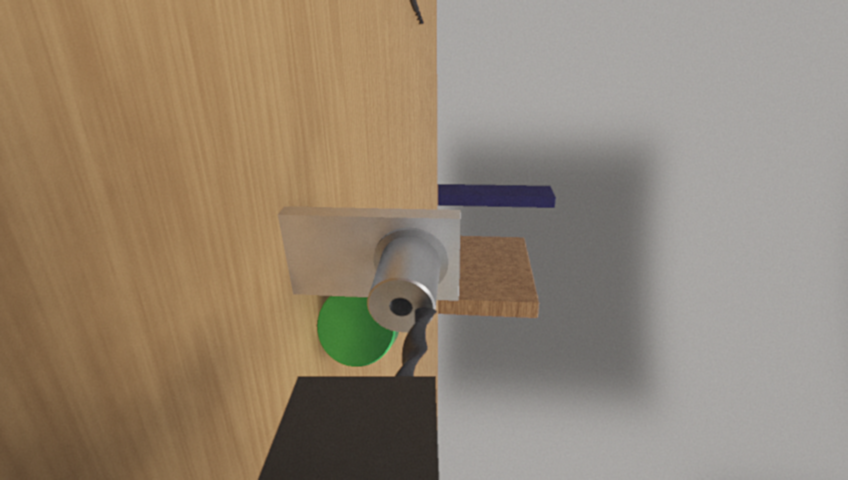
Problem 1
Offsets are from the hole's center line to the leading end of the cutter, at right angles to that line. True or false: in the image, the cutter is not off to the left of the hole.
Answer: True

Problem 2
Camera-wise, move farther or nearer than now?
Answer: Farther

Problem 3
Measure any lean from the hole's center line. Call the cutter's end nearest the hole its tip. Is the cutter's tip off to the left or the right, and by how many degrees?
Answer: The right, 5°
